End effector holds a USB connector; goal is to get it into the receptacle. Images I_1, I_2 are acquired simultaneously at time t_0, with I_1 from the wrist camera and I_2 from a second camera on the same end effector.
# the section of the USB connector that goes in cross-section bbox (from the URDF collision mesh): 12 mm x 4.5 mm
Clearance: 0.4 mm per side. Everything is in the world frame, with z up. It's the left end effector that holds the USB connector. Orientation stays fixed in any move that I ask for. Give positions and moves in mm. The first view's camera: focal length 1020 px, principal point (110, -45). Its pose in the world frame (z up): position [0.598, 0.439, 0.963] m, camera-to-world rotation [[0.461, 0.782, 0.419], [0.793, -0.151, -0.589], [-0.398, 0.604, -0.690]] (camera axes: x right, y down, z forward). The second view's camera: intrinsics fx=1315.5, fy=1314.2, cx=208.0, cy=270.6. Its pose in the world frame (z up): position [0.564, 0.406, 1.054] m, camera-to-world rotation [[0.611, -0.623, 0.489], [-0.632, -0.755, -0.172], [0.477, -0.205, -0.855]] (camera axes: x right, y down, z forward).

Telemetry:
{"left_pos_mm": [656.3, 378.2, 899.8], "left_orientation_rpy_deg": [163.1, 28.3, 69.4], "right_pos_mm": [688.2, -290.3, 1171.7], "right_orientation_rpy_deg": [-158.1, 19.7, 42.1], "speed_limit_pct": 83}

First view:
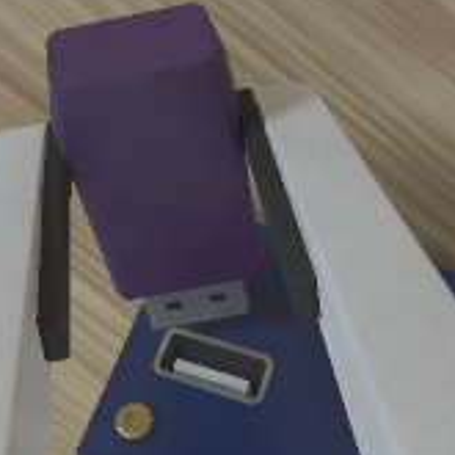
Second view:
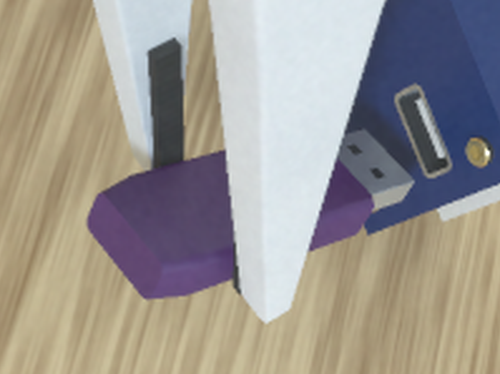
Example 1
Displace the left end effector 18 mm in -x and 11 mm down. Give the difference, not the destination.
[-18.0, 0.0, -11.0]
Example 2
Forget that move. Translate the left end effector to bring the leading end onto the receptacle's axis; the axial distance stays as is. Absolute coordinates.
[657.2, 380.5, 903.2]
